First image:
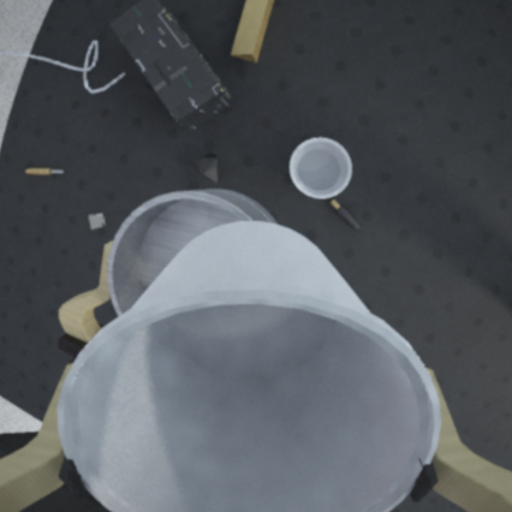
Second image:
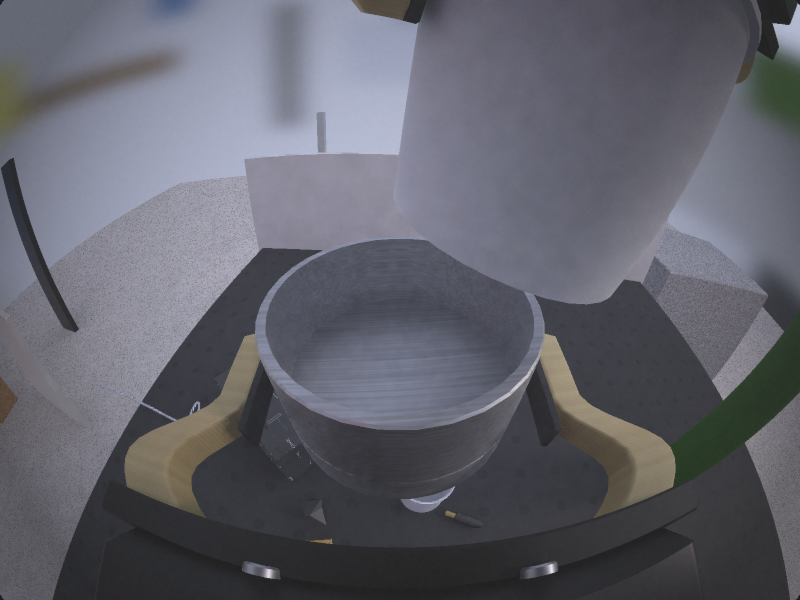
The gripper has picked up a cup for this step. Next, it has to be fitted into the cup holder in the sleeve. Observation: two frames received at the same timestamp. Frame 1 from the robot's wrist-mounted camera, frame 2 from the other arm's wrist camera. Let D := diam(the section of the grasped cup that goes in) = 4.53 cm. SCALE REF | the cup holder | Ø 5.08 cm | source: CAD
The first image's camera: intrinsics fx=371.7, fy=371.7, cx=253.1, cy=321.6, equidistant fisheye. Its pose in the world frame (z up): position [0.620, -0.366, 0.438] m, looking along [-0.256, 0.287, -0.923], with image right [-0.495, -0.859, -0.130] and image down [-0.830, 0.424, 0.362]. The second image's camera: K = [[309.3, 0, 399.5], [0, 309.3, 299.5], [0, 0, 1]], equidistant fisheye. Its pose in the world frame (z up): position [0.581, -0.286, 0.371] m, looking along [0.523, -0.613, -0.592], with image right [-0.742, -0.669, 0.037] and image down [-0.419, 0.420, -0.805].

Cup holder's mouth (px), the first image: [186, 285]
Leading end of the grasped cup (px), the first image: [250, 310]
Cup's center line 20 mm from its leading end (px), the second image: [551, 122]
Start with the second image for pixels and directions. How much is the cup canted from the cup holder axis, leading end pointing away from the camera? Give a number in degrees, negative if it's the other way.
+2
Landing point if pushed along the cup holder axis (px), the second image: [500, 282]
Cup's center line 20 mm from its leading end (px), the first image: [249, 355]
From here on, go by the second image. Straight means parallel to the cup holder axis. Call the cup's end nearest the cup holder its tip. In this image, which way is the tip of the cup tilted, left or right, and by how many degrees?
Left, 12 degrees
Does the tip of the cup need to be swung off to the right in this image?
Yes.
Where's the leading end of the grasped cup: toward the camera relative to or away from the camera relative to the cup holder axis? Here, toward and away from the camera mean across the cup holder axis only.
Away
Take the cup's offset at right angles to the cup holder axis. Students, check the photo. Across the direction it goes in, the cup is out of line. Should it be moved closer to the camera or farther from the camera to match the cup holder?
Closer
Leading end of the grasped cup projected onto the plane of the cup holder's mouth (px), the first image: [259, 294]
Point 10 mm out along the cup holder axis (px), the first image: [174, 295]
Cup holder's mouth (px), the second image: [399, 297]
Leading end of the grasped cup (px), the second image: [512, 221]
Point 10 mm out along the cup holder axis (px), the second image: [399, 249]
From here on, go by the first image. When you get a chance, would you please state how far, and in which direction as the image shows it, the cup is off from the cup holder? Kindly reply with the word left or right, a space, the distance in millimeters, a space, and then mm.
right 21.7 mm
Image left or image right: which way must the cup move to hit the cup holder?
Image left
